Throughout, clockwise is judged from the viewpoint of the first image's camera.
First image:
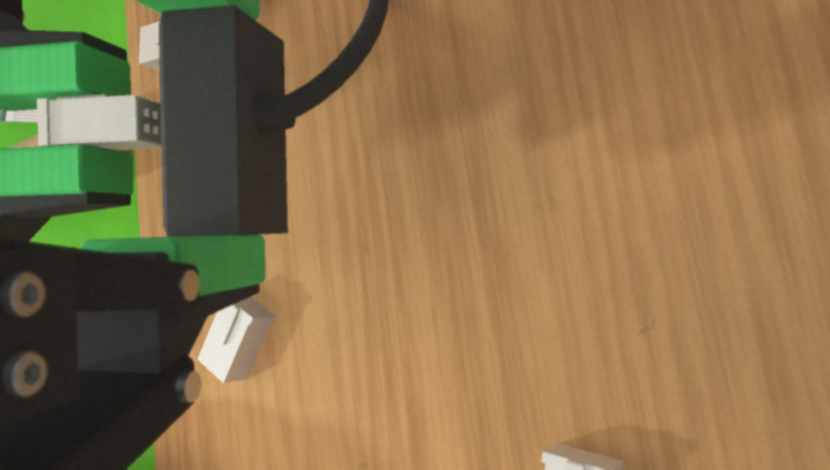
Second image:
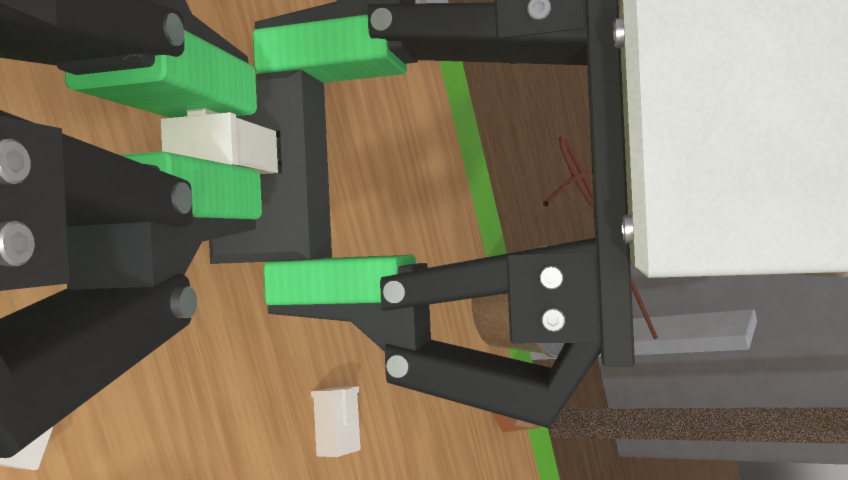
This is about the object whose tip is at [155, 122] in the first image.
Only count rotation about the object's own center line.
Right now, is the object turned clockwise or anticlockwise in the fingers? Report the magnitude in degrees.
0°
